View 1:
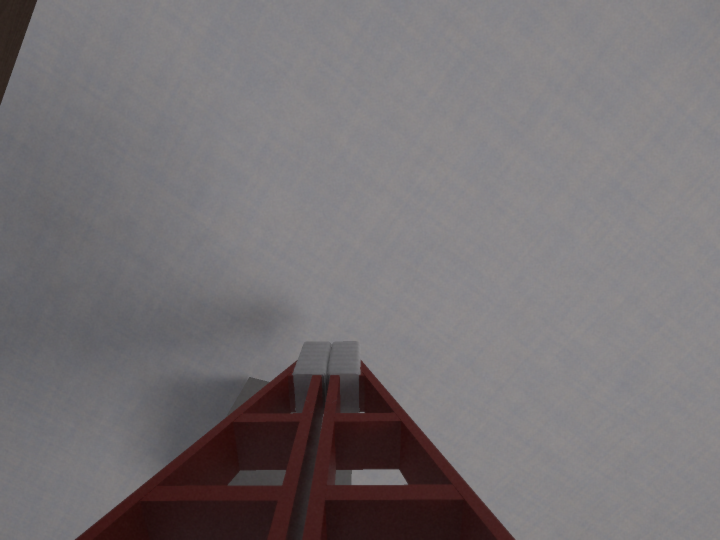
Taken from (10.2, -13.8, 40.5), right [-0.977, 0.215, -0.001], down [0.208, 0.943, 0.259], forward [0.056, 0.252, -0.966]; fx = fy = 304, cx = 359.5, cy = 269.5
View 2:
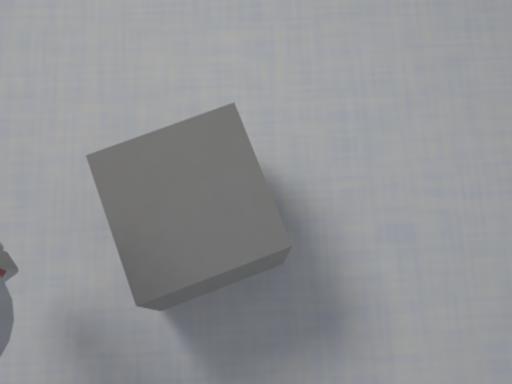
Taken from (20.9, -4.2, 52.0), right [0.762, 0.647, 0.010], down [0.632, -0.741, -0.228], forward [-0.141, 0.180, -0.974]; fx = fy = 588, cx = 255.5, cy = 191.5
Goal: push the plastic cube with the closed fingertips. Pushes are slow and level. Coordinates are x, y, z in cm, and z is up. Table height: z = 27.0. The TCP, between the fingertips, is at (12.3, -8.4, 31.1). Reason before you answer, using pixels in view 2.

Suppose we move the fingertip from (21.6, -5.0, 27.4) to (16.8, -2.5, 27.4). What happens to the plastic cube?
Center of mass: (194, 215)
Path: (248, 356) to (201, 233)
The line of the push goes through the center of mass.
That leaves almost no lever to turn it.
Answer: It slides along with almost no turn.
